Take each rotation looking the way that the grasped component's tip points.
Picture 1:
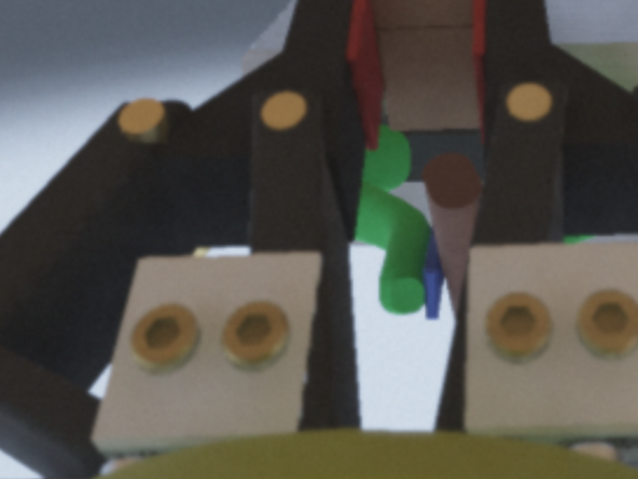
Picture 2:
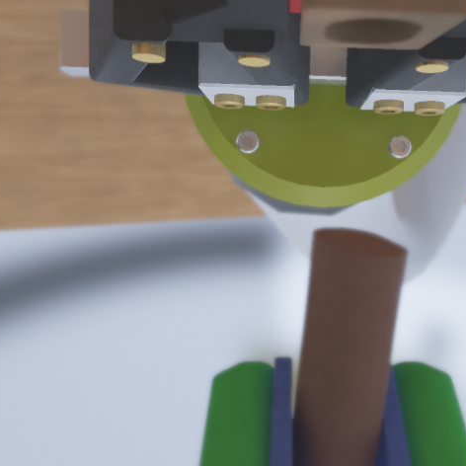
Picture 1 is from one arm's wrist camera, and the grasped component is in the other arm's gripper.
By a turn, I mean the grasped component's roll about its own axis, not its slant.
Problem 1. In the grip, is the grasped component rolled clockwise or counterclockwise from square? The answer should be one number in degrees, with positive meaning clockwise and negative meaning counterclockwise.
22
